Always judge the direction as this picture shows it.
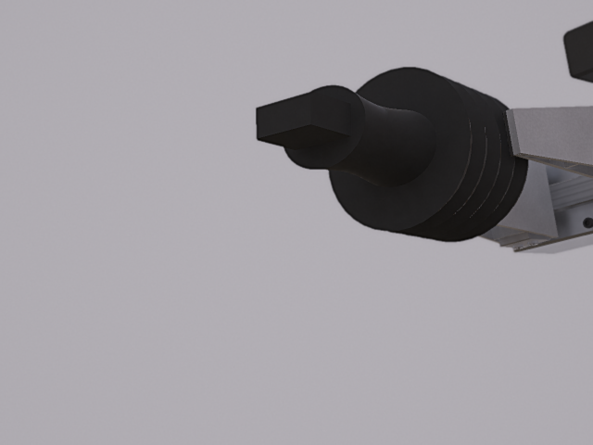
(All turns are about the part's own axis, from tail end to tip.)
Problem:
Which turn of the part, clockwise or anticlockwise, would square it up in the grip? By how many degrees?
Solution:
anticlockwise, 5 deg

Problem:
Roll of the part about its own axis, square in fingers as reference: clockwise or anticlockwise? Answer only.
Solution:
clockwise
